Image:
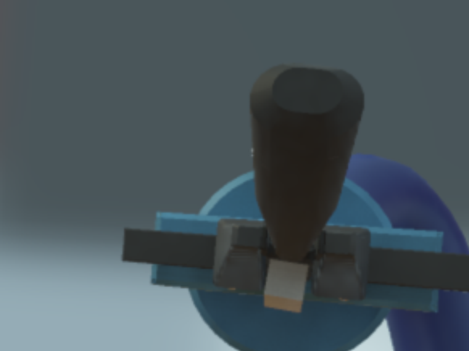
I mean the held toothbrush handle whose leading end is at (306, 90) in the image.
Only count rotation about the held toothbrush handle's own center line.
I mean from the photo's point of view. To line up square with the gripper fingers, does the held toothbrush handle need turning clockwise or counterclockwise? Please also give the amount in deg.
5° counterclockwise
